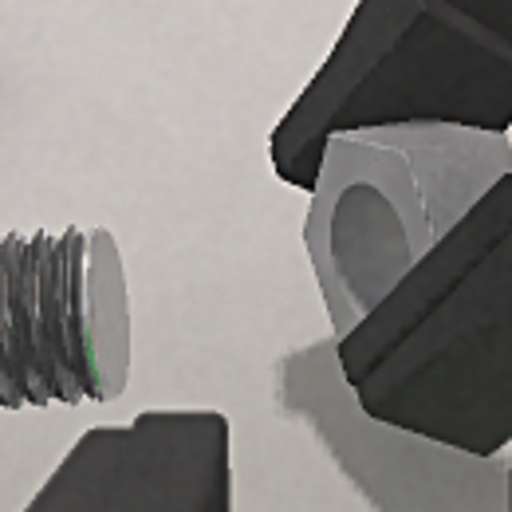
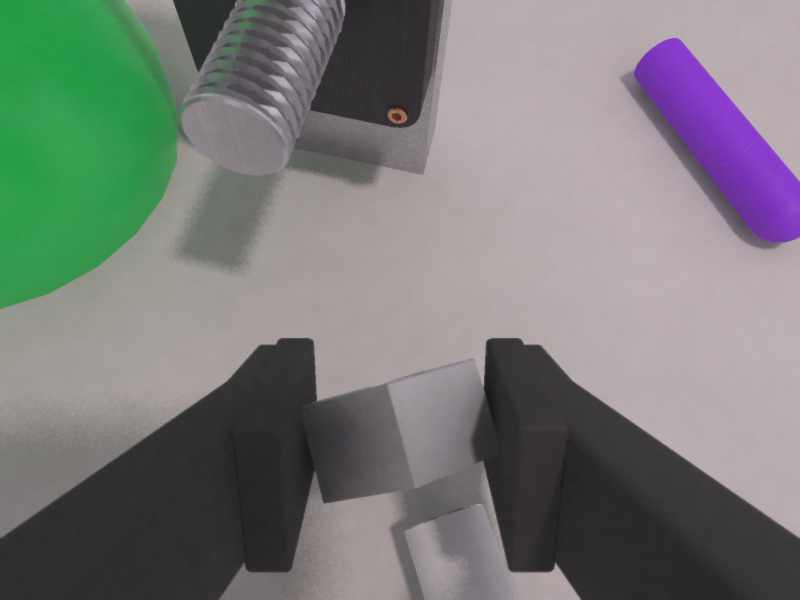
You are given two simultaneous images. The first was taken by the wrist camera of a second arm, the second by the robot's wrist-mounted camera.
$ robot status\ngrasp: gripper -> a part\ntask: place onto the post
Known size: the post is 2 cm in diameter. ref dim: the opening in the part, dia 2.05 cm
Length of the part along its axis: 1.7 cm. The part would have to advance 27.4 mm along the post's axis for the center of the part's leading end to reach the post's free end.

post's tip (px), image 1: [112, 312]
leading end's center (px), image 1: [369, 256]
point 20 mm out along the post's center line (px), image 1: [294, 297]
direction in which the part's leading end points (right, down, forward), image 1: [-0.83, 0.20, -0.52]
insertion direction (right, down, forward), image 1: [-1.00, 0.08, 0.03]
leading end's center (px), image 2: [388, 381]
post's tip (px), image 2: [233, 141]
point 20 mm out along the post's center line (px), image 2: [189, 235]
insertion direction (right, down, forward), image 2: [0.22, -0.87, 0.43]
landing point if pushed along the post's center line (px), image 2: [417, 261]
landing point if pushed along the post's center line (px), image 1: [173, 272]

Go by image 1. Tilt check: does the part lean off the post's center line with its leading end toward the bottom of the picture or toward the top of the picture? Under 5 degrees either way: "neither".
down

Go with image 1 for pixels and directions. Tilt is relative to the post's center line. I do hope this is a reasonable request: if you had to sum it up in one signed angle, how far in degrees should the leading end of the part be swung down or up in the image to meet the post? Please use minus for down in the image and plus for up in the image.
+6°

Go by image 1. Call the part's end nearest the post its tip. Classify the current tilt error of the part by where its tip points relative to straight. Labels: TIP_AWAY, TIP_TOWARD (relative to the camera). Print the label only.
TIP_TOWARD

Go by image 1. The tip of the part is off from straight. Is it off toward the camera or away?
toward

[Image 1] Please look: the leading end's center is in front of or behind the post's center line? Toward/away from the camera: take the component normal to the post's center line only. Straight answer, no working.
behind

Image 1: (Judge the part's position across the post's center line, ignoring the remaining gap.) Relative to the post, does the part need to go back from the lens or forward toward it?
Forward toward the lens, 44 mm.

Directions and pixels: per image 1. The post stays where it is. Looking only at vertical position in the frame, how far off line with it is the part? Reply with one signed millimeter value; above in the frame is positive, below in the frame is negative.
+4 mm

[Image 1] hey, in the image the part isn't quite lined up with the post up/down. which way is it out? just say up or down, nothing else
up

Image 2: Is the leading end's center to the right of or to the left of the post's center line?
right
